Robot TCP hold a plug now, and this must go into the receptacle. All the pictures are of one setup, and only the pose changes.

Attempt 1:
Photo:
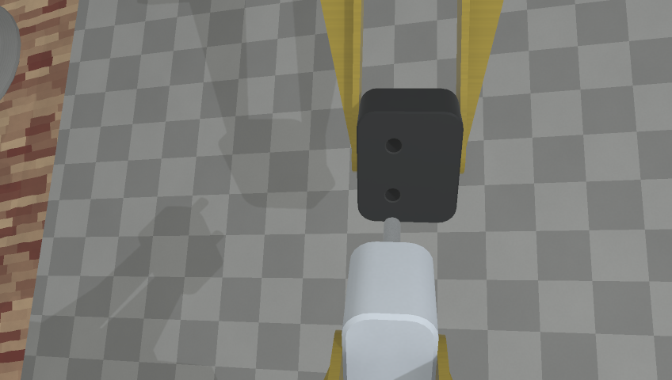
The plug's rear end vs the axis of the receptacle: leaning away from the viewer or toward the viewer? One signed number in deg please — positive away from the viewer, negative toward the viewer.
0.0
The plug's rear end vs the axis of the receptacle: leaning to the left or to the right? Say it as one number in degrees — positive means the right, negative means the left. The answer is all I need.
0.0
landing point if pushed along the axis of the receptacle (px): (393, 171)
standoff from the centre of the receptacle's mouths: 43.2 mm

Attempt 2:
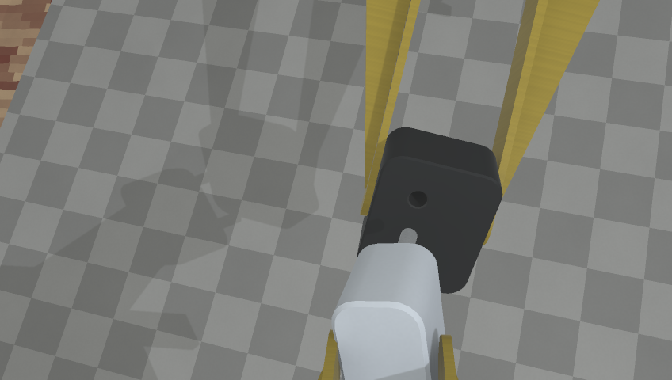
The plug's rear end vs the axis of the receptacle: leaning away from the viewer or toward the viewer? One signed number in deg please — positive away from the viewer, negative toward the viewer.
-4.8
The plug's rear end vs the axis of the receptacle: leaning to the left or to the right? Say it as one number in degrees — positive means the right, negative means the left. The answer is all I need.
-6.9
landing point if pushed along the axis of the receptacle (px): (414, 240)
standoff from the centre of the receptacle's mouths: 11.5 mm

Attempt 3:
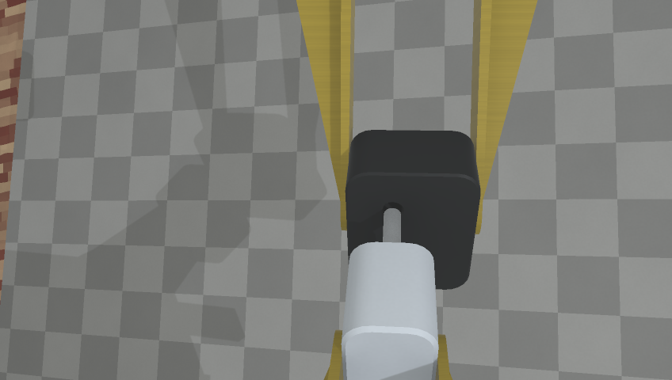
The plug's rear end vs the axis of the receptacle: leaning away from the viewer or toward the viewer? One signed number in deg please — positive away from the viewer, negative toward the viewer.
0.0
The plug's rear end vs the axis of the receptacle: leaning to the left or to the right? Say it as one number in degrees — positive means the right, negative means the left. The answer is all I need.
0.0
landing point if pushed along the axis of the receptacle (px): (391, 238)
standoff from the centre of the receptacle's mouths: 0.6 mm

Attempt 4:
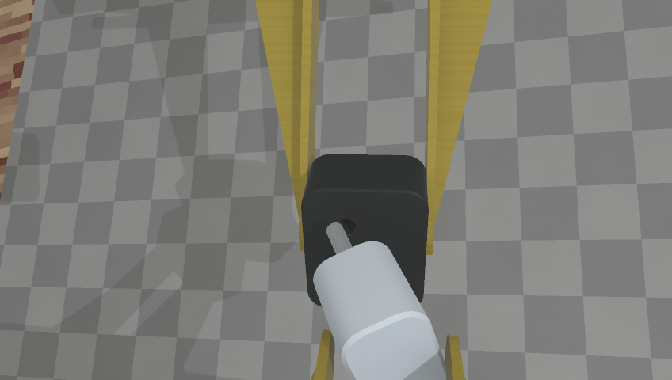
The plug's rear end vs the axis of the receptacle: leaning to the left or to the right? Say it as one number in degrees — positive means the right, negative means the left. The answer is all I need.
20.7
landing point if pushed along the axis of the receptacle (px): (346, 244)
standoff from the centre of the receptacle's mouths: 3.9 mm

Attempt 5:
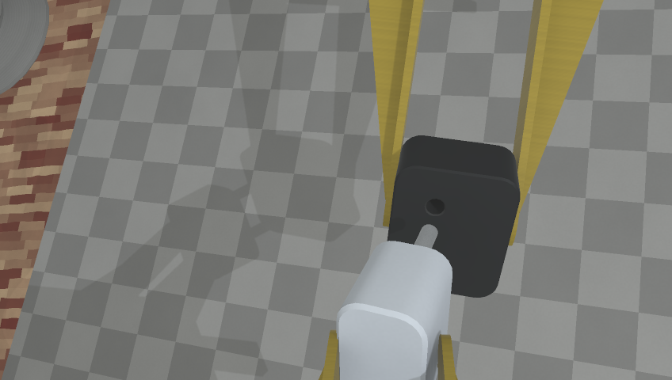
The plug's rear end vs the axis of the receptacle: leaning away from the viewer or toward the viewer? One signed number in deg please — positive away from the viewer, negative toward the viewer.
-1.4
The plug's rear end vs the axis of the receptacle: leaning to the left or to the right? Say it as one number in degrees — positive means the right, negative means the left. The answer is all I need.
-10.6
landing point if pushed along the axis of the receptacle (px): (430, 235)
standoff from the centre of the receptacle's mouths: 11.6 mm

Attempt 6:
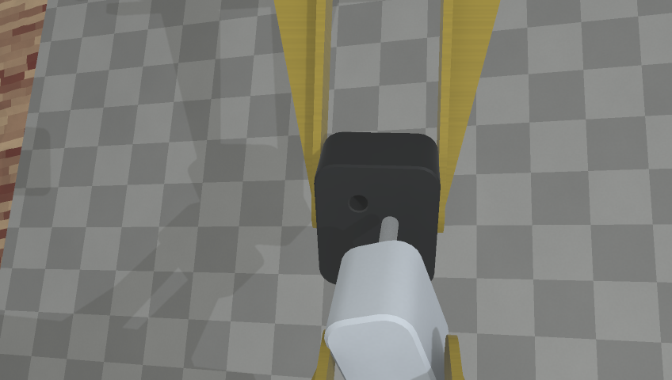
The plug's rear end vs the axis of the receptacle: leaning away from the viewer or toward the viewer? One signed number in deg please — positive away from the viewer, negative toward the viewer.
1.3
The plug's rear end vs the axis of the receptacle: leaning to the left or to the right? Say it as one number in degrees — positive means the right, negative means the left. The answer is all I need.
-2.8
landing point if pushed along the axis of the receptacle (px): (401, 234)
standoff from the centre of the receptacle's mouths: 6.8 mm

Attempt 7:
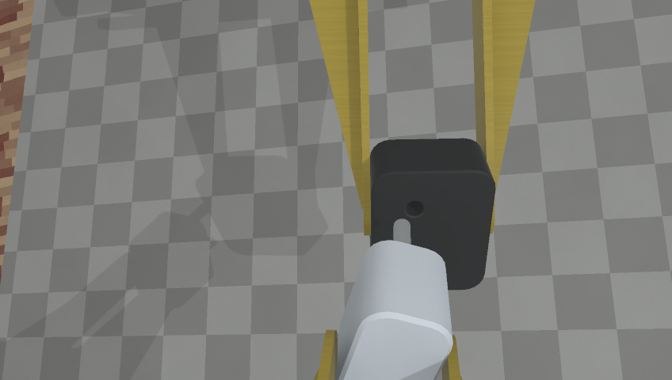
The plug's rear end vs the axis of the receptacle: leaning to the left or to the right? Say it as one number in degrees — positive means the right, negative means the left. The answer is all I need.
-3.9
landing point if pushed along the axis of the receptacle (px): (389, 230)
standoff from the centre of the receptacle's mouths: 9.8 mm

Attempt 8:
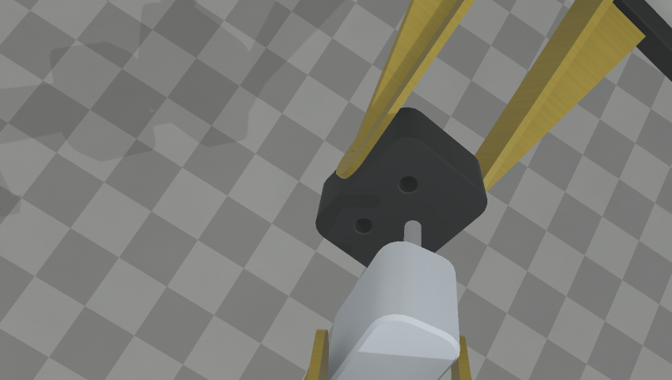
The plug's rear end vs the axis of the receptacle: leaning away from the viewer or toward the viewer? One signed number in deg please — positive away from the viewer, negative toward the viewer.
0.7
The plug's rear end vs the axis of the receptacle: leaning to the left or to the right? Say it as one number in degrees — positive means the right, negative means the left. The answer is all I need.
-1.9
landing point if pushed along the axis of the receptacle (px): (396, 226)
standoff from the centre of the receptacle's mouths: 11.0 mm
